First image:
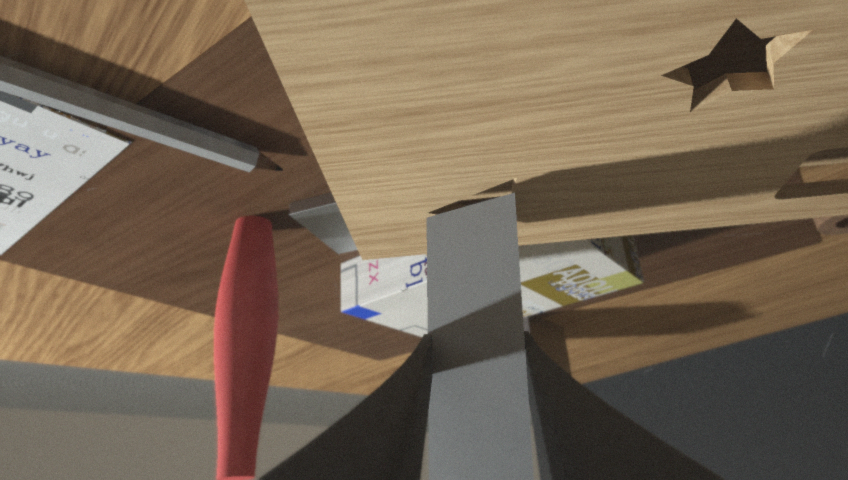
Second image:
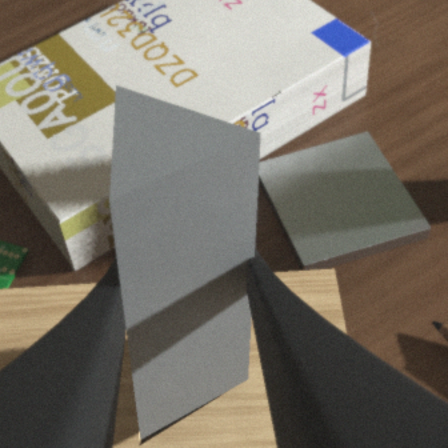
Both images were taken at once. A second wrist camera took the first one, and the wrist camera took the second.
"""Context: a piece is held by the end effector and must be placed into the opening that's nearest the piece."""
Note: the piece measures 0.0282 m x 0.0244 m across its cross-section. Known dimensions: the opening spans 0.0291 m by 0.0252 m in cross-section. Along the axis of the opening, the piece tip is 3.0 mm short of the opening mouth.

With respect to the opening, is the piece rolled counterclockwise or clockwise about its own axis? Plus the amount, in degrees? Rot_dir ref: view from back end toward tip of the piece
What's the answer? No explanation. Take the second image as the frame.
0 degrees
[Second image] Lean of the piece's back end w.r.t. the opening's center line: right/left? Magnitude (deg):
right, 4 degrees
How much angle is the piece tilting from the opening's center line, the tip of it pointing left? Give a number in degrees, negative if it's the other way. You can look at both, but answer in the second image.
4
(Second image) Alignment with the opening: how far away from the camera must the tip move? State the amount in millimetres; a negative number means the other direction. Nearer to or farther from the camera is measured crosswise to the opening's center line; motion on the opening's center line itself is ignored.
1.0
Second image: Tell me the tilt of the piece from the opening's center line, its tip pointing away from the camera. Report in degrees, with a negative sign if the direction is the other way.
-4
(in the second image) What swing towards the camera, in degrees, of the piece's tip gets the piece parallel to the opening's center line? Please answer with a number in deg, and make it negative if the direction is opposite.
-4
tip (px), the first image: (483, 215)
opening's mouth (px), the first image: (484, 207)
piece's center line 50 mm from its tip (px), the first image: (491, 394)
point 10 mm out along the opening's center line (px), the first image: (488, 238)
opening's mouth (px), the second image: (174, 382)
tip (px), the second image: (176, 380)
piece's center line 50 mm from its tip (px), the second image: (168, 239)
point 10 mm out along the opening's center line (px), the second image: (170, 362)
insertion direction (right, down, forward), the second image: [0.14, 0.68, 0.72]
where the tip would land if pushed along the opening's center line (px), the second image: (177, 386)
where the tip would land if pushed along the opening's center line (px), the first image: (482, 205)
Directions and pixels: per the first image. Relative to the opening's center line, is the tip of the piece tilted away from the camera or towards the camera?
towards
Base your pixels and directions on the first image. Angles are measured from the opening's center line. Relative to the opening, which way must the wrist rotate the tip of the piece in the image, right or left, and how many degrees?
Left, 4 degrees
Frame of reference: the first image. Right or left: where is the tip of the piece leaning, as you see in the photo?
right
